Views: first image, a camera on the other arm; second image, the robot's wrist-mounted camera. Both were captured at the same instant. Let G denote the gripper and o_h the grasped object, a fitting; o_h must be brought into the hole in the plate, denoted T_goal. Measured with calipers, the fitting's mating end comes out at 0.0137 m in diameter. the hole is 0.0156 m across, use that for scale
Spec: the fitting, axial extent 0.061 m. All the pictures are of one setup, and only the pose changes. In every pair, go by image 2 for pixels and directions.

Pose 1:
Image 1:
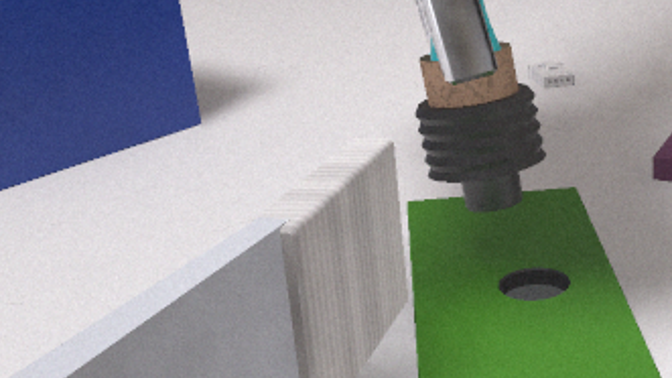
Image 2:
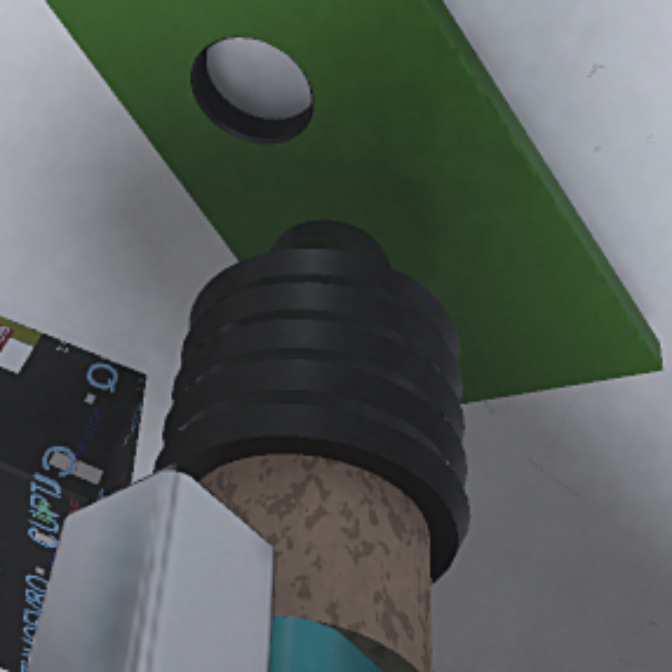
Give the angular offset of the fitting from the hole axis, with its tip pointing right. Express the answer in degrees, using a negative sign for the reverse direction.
-10

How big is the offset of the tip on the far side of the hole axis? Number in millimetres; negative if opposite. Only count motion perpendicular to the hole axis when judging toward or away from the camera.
5
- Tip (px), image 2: x=329, y=261
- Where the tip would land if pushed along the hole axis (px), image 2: x=356, y=168

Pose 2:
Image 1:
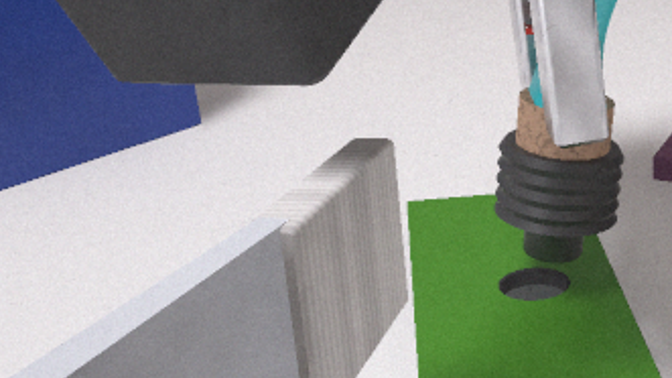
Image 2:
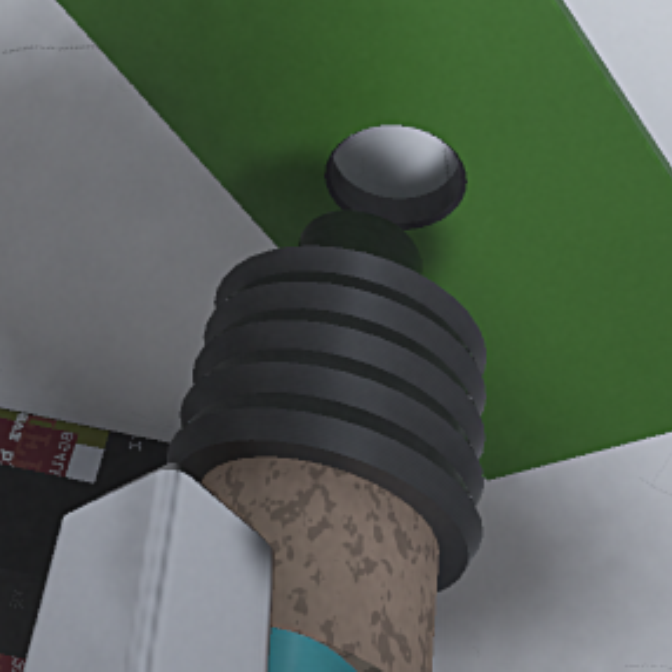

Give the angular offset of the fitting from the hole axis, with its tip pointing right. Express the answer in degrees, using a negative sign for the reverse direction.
6

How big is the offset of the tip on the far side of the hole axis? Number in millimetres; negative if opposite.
3
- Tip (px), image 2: x=360, y=249
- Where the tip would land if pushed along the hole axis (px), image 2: x=363, y=193
